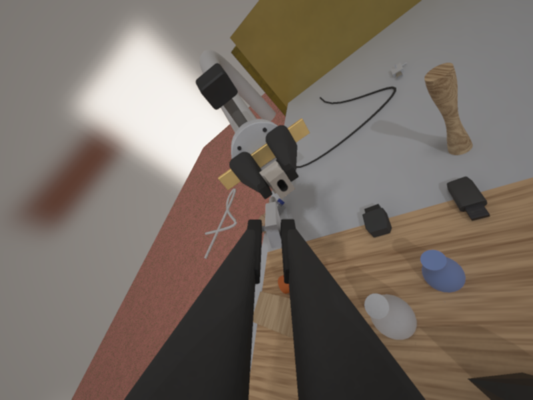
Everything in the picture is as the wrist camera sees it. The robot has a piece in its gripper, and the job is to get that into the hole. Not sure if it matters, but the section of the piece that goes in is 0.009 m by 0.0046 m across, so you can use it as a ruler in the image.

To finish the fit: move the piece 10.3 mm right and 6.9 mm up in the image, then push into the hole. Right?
Not yet. Tilt the piece's back end 14° right and 7° up in the image, pivoting on its tip. Turn it 19° counterclockwise, as seen from its back end. Then make that move, and slide it straight in.
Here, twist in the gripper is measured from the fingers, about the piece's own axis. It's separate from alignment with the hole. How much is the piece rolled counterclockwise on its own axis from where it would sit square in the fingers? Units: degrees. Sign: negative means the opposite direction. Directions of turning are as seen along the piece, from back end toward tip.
13
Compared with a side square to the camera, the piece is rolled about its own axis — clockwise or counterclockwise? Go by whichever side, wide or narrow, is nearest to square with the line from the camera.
counterclockwise
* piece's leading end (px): (273, 201)
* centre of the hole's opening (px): (282, 185)
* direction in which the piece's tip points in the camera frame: [0.00, -0.51, 0.86]
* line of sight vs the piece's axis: 31°
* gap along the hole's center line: 11.8 mm
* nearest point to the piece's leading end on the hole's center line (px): (287, 191)
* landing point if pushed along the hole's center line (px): (269, 195)
